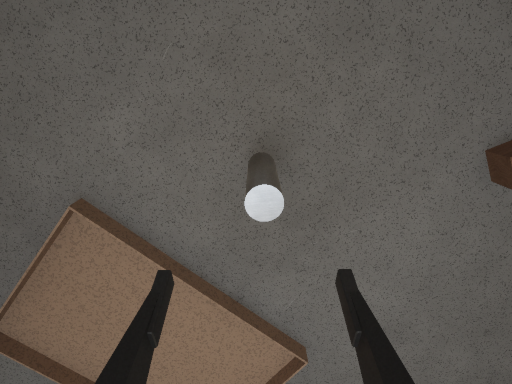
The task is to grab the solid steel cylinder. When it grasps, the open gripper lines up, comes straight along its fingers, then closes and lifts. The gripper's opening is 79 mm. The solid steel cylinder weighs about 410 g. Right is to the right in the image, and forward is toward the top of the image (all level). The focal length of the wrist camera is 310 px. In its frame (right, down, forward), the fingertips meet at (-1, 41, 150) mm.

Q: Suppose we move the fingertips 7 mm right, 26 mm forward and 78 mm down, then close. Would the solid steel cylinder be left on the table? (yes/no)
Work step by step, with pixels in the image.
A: Open fingertips: (208, 179) and (322, 178)
Their height above the table: 81 mm
Way in: clear.
The fingers overlap it by 21 mm from their tips.
Width at the pads: 25 mm
Once gripped, the pads press on it head-on.
Weight: about 410 g
Center of mass: (262, 180)
The pads can hold that.
Answer: no

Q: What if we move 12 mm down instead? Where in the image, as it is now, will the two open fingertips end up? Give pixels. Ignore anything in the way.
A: (179, 263) and (330, 262)

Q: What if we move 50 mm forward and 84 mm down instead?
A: (197, 143) and (312, 143)
